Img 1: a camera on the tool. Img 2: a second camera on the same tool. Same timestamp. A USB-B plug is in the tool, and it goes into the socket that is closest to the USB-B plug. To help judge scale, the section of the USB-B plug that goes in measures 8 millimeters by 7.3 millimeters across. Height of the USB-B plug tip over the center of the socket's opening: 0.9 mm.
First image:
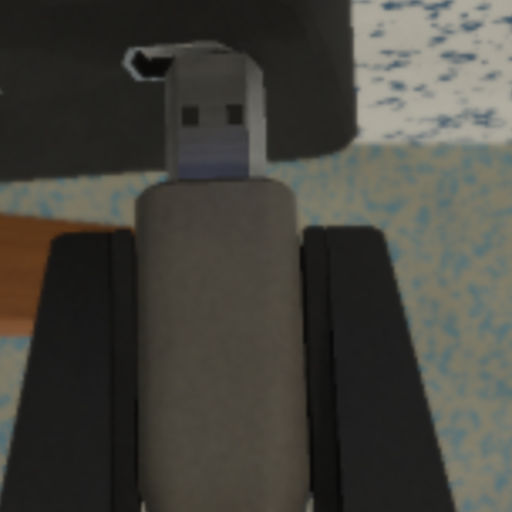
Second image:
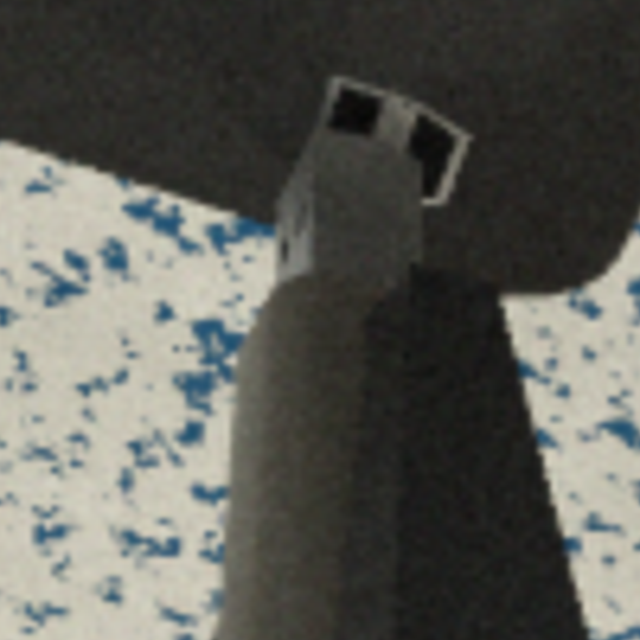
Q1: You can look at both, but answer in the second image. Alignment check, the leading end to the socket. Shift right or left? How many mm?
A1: right, 1.6 mm
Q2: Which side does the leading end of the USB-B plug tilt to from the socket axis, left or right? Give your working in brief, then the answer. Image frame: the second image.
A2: Leading end at [352, 173]
20 mm back along its center line: [346, 455]
If it were straight, that would be at [269, 434]
The difference has a component of 80.2 px right
At about 18.0 px/mm, that's 80.2 / 18.0 = 4.5 mm
Its back end leans asin(4.5 / 20) = 13° that way, so its leading end points left
Final answer: left
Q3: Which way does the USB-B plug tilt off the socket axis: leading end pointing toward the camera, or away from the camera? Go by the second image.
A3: toward
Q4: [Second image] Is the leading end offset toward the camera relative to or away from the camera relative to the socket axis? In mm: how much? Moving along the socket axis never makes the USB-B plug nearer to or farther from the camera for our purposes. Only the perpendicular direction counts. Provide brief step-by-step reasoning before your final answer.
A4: The second image: leading end at [352, 173], socket at [387, 149]
The first image: leading end at [214, 74], socket at [183, 60]
Let g be the gap along the axis, d the offset away from the second image's camera, and s the offset to the right in the second image
s ≈ -1.6 mm
In the second image it looks 2.1 mm out along the axis: 0.74 g + 0.67 d + 0.01 s = 2.1
In the first image it looks 2.5 mm across the axis (right is positive): 0.98 d - 0.2 s = 2.5
Solving: g = 0.8 mm, d = 2.2 mm
Final answer: away, 2.2 mm
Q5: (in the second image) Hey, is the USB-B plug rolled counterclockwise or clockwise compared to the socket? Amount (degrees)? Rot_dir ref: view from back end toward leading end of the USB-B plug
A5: clockwise, 7°
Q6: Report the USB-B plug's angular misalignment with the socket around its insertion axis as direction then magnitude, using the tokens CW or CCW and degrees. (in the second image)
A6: CW 7
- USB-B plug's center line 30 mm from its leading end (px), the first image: [224, 422]
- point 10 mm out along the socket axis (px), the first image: [188, 181]
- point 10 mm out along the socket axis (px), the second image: [350, 270]
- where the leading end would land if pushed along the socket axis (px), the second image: [355, 163]
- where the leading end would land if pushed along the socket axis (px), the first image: [213, 64]
